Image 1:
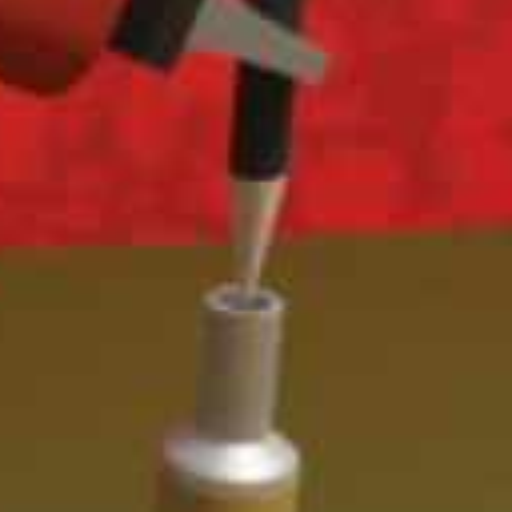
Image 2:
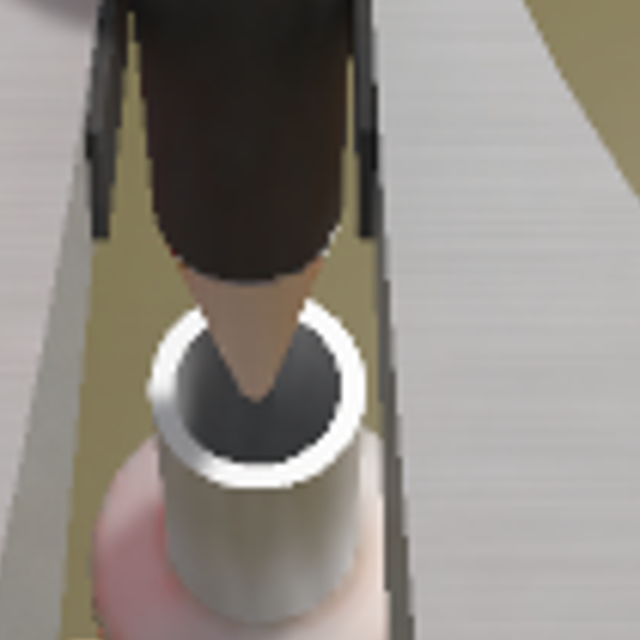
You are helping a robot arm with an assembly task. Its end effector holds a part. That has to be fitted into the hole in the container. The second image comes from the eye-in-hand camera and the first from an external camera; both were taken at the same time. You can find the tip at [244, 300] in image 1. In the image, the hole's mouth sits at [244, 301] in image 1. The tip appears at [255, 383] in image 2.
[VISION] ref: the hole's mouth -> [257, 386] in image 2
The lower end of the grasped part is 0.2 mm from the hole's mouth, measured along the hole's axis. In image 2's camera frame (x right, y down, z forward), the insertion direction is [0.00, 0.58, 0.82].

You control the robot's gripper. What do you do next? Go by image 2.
It's lined up and straight, so push it straight in.
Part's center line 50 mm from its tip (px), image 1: [267, 62]
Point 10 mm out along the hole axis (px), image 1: [248, 255]
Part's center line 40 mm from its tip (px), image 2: [244, 97]
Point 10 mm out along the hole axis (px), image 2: [255, 326]
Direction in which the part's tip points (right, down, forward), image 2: [0.00, 0.58, 0.82]
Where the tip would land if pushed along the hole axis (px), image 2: [255, 384]
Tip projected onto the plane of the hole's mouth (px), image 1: [244, 300]
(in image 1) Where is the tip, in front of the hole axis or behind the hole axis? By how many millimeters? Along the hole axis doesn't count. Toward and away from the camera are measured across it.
0 mm
